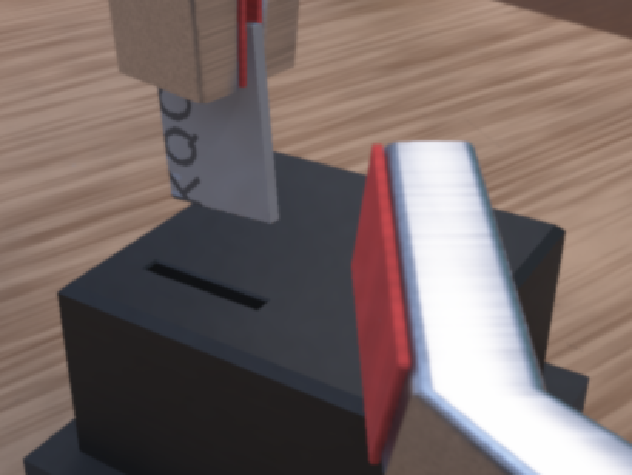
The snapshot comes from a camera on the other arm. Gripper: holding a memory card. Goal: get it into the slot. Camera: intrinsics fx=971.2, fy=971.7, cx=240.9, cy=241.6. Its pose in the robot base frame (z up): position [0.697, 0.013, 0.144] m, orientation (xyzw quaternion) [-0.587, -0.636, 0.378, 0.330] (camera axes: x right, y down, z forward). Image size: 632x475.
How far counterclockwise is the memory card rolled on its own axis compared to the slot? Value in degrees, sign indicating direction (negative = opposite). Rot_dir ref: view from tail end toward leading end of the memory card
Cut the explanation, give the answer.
-9
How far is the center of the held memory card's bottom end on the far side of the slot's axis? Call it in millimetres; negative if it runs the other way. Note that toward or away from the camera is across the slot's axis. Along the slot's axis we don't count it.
-3.4
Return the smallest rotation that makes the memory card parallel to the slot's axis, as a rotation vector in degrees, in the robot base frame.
[-5, 7, 0]
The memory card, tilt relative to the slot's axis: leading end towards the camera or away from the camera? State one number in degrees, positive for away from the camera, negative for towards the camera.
-7
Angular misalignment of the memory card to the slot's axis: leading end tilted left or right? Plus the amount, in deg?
right, 4°
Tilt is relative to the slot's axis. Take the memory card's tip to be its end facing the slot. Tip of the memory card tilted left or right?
Right
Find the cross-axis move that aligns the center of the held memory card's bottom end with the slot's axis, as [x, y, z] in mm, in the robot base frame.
[-2.8, -4.3, 0.0]
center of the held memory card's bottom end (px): (223, 209)
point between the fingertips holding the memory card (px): (206, 68)
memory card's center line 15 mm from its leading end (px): (213, 124)
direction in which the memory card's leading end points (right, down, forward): [0.10, 0.92, 0.38]
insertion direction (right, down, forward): [0.02, 0.87, 0.50]
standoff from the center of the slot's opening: 16.9 mm
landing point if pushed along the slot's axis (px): (226, 292)
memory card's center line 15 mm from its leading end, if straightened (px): (220, 127)
